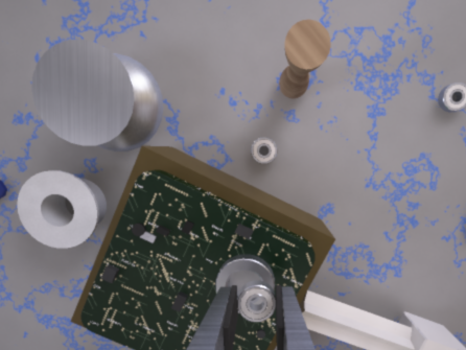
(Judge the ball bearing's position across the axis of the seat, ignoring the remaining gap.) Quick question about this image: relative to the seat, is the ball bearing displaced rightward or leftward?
It's displaced rightward.

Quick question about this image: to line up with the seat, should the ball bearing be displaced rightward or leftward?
It should be displaced leftward.

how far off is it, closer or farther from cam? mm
closer, 1.1 mm

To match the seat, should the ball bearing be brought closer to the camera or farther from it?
Farther
